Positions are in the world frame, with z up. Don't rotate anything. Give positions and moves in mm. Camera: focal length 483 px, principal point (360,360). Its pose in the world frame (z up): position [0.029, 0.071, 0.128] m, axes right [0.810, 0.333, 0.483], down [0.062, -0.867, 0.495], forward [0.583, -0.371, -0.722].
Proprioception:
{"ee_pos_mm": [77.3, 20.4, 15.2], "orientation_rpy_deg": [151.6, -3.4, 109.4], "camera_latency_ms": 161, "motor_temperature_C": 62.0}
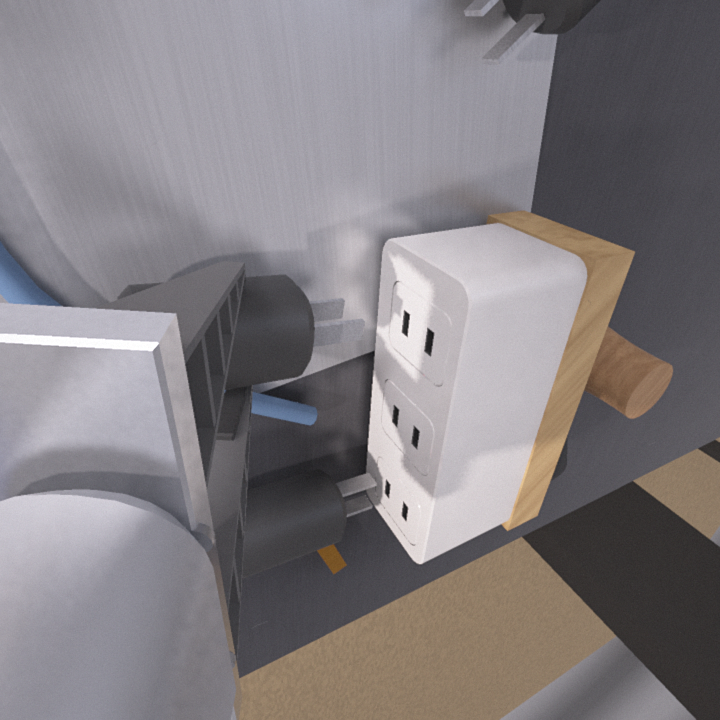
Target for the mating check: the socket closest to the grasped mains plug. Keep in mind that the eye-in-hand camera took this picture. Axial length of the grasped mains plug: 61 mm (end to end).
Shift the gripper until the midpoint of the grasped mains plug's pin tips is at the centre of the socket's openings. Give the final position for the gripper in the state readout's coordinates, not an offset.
[97.0, 21.4, 22.4]
